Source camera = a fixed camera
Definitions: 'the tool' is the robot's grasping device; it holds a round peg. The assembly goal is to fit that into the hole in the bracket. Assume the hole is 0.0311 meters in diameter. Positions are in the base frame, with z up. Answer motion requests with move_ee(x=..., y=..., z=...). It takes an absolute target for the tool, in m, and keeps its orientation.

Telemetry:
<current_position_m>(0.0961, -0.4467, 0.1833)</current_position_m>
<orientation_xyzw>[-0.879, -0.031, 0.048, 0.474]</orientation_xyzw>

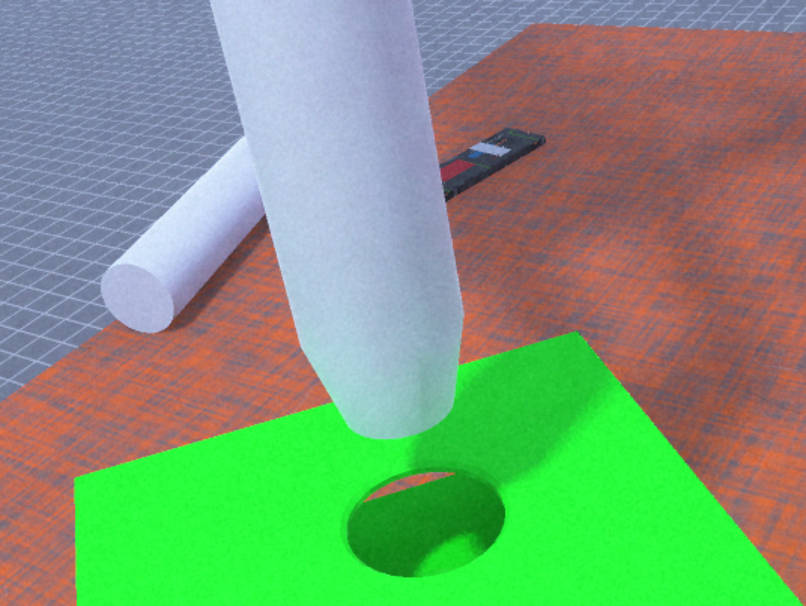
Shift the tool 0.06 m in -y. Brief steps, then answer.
Now at (0.0961, -0.4467, 0.1833)
Move by (0.0000, -0.0600, 0.0000)
x: 0.0961 + 0.0000 = 0.0961
y: -0.4467 - 0.0600 = -0.5067
z: 0.1833 + 0.0000 = 0.1833
Final answer: move_ee(x=0.0961, y=-0.5067, z=0.1833)

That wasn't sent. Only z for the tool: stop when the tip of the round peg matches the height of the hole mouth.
move_ee(x=0.0961, y=-0.4467, z=0.1592)

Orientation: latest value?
[-0.879, -0.031, 0.048, 0.474]
